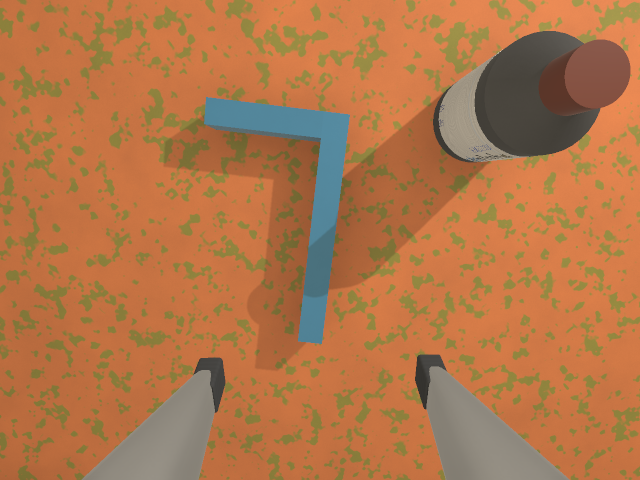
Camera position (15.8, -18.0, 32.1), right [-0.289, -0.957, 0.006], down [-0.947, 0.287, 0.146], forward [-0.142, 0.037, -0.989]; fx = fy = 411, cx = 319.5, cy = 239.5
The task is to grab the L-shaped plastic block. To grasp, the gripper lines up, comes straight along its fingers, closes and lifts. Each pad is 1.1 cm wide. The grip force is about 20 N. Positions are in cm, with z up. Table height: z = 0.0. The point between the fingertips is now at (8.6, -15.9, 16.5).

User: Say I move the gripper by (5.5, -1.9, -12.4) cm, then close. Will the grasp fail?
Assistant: Yes

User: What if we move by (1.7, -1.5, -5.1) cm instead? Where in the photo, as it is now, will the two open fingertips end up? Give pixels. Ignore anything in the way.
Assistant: (263, 288) and (412, 286)

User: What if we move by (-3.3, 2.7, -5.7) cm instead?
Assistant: (219, 391) and (359, 389)

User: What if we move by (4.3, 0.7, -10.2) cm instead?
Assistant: (228, 239) and (349, 237)

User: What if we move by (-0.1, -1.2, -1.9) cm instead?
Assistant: (259, 345) and (431, 343)

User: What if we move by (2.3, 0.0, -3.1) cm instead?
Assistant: (223, 295) and (387, 293)
